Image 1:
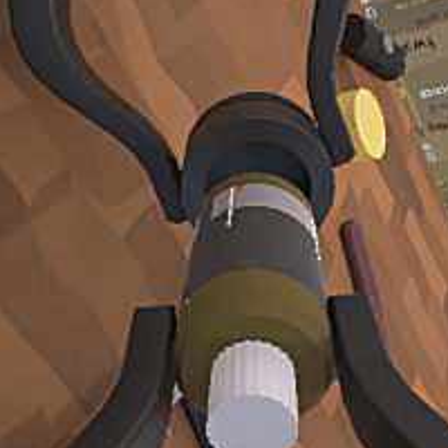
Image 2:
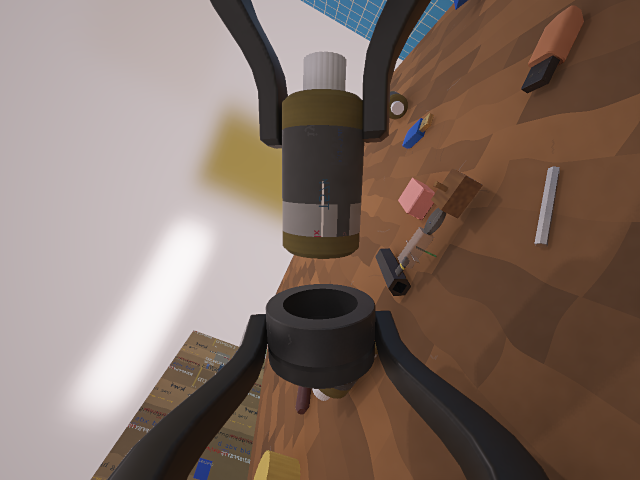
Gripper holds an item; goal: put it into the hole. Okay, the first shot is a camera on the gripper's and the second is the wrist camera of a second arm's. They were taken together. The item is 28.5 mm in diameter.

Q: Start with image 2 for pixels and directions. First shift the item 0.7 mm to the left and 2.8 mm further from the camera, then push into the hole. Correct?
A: Not yet. Tilt the item's back end 3 degrees to the left, pivoting on its leading end. Then make that move, and slide it straight in.
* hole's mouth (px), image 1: (258, 190)
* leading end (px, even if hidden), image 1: (255, 221)
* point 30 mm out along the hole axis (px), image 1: (263, 247)
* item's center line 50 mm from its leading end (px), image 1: (253, 363)
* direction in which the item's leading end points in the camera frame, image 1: [0.02, -0.37, 0.93]
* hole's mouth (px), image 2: (320, 302)
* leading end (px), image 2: (320, 250)
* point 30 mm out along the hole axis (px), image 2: (318, 228)
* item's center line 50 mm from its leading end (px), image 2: (323, 108)
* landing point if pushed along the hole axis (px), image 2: (322, 305)
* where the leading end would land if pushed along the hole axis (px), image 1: (252, 182)
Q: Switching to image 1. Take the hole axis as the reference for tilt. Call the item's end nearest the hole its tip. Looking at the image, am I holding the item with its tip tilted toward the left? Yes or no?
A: No
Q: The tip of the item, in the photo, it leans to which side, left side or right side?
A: right
